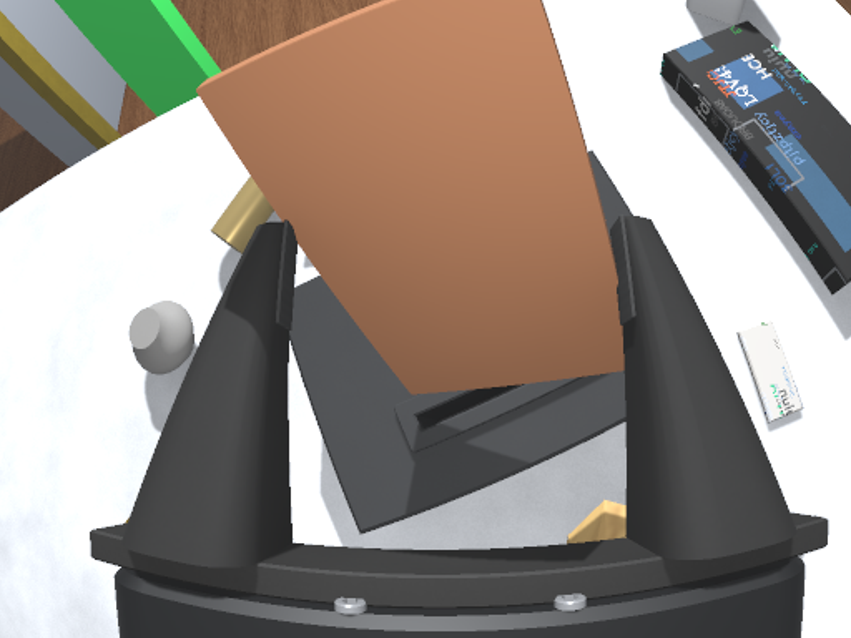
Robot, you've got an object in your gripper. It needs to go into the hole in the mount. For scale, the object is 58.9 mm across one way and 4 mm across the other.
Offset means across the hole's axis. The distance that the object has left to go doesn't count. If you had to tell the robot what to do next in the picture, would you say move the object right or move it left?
I'd say move it left.

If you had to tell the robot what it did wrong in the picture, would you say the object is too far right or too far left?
I'd say it's too far right.
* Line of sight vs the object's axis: 37.3°

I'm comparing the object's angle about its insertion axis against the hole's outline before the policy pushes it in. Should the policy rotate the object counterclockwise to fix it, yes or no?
Yes.
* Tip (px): (518, 378)

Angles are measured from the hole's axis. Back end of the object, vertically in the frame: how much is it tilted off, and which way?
27.1°, up

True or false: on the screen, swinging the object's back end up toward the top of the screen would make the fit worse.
True
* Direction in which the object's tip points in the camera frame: [0.36, 0.72, 0.59]

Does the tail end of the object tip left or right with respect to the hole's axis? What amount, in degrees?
Left, 13.3°

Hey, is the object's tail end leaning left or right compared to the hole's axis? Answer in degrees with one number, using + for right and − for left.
-13.3
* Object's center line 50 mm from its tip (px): (443, 232)
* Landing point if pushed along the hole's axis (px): (520, 383)
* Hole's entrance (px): (515, 379)

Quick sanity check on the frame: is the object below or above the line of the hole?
Below

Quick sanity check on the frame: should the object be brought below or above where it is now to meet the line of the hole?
Above
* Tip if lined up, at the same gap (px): (513, 374)
